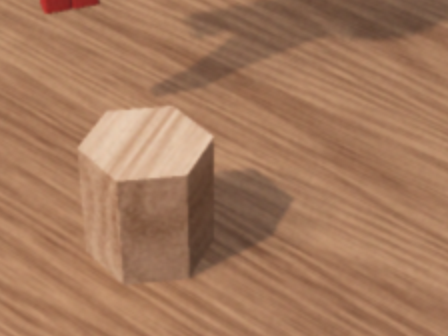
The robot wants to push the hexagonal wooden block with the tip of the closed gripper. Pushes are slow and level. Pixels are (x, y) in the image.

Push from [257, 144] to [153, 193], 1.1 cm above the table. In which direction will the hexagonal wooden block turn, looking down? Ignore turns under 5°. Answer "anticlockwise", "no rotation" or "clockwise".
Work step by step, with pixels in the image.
In the image, it goes mostly left.
The center of mass is at [148, 195]. Projected to the push's height, it's at [149, 219].
The push's line passes above the center of mass.
Pushing left, above the center of mass, turns it counterclockwise.
Answer: anticlockwise
